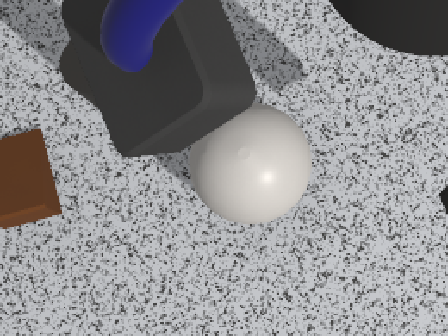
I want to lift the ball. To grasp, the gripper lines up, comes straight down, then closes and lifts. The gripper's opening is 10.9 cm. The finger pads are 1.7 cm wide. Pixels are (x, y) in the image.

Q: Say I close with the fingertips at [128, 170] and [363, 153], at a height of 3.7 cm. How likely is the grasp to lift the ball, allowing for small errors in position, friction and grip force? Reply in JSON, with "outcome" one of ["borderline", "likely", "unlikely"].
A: {"outcome": "borderline"}
